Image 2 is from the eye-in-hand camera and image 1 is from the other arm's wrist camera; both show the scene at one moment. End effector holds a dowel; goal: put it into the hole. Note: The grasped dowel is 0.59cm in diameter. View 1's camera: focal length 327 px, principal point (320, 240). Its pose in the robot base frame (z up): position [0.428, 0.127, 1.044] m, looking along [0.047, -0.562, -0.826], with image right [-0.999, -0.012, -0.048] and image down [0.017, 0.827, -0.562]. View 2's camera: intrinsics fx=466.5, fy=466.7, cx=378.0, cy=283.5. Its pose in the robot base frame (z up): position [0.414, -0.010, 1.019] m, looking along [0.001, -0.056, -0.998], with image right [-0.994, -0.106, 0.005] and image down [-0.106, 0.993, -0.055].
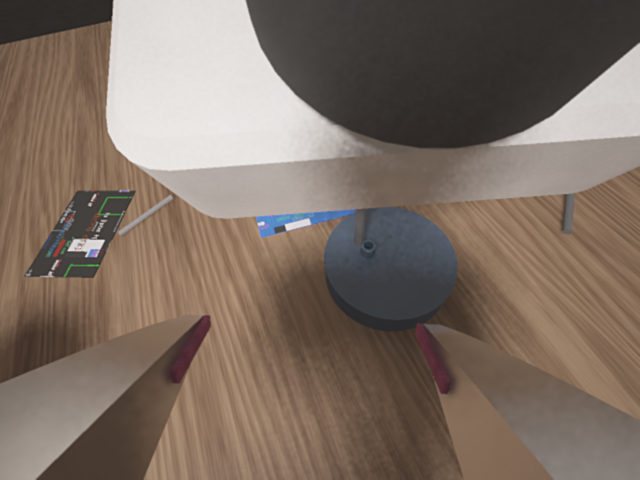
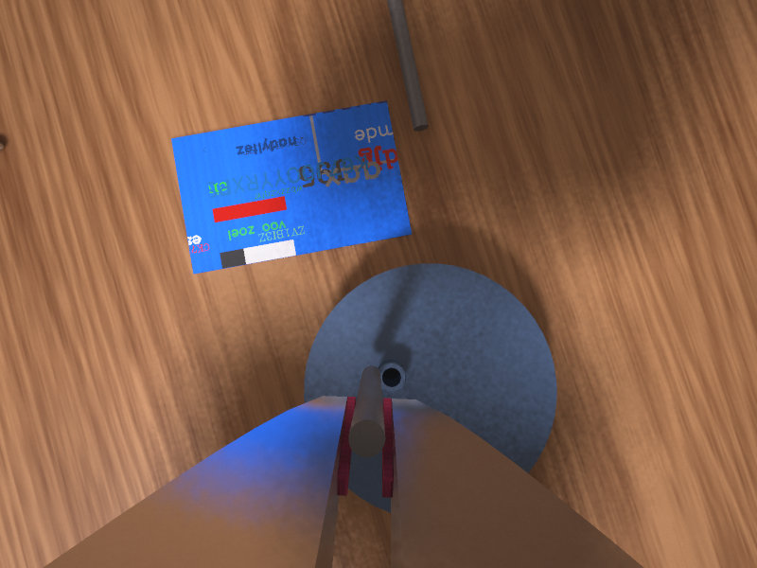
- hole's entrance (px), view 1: (368, 245)
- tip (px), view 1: (358, 241)
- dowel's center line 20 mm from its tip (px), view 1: (360, 222)
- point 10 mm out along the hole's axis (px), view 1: (369, 236)
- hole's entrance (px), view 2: (391, 377)
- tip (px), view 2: (371, 375)
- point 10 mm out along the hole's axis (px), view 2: (392, 382)
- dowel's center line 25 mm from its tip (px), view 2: (370, 388)
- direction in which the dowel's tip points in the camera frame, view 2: [-0.01, 0.06, 1.00]
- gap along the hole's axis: 0.34 cm
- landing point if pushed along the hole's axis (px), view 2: (371, 373)
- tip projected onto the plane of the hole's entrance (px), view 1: (358, 244)

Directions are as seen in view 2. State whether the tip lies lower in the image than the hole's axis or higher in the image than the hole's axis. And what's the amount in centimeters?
0.12 cm higher

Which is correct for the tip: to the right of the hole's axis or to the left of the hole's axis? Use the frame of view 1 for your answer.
left

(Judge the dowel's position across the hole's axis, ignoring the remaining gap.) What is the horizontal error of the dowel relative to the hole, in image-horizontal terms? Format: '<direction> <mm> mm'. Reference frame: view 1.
left 6.6 mm
